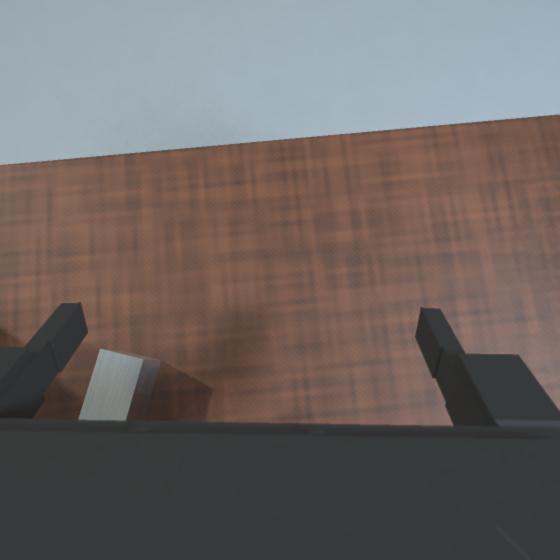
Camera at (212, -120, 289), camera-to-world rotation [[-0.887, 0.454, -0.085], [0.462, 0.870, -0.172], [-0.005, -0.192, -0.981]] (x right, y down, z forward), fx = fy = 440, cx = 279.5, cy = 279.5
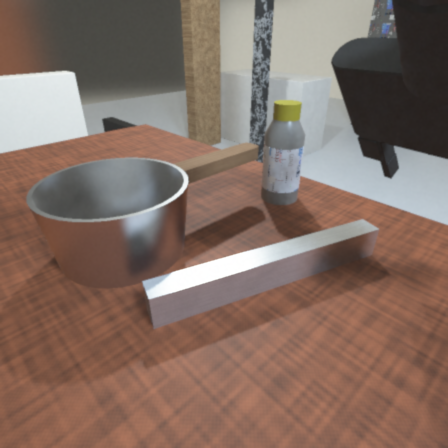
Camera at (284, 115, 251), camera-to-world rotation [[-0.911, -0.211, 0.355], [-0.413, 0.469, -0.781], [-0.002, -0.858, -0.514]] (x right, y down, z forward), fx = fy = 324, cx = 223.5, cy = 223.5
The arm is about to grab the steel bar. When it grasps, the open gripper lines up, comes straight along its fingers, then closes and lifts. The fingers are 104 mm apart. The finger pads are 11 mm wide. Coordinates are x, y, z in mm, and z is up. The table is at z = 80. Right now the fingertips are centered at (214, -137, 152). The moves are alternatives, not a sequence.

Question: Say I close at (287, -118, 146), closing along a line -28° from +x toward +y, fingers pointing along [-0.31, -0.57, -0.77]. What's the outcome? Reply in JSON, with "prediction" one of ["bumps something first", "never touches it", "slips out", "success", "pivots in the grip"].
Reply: {"prediction": "never touches it"}

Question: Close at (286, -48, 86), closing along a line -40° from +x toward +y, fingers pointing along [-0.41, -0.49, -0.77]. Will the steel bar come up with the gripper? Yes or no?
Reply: No
